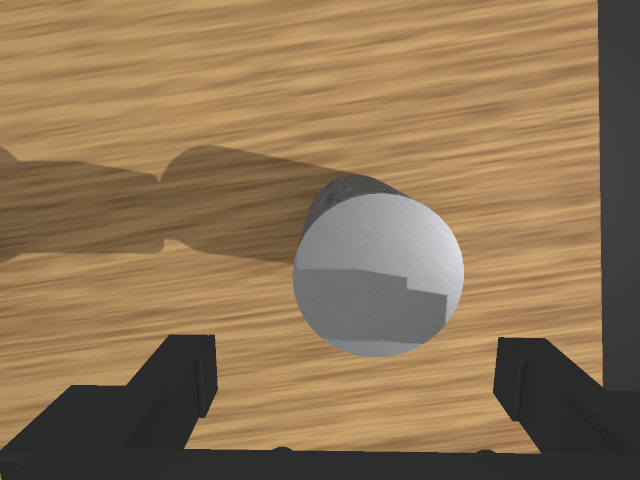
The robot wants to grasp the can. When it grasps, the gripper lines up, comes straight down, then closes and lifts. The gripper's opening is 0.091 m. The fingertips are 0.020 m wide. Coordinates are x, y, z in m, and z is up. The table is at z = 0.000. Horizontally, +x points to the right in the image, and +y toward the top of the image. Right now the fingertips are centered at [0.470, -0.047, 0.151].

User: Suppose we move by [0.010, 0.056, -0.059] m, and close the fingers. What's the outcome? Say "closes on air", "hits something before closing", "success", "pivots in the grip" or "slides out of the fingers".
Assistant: slides out of the fingers

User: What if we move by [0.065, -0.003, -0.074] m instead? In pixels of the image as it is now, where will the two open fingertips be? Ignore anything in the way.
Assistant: [384, 296] and [566, 297]
